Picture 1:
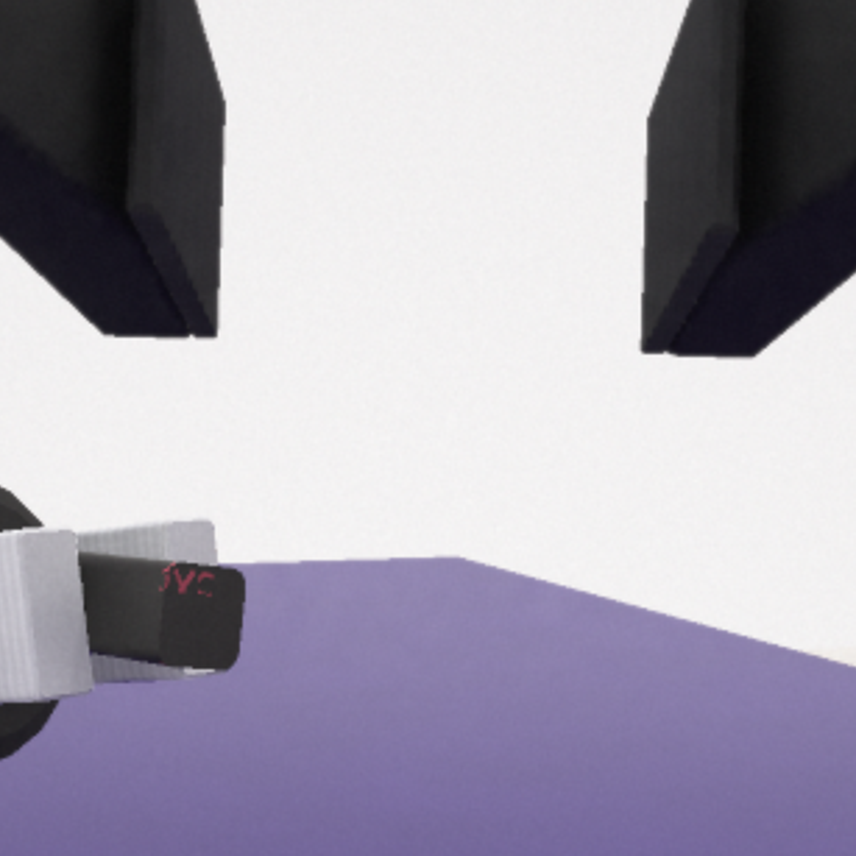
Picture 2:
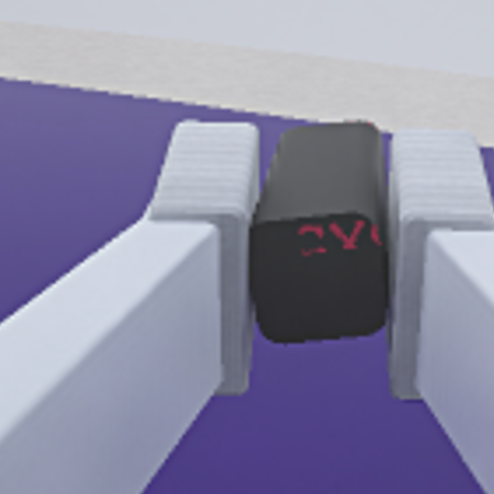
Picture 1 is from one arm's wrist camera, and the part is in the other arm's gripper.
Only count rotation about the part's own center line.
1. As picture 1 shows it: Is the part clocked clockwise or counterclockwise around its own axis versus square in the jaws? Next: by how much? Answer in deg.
Clockwise, 9.3°
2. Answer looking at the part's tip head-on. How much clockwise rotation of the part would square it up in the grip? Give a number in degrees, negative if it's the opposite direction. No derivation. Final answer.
-9.3
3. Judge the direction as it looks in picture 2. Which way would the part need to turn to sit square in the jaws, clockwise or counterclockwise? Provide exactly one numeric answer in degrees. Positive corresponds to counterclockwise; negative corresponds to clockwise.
-9.3
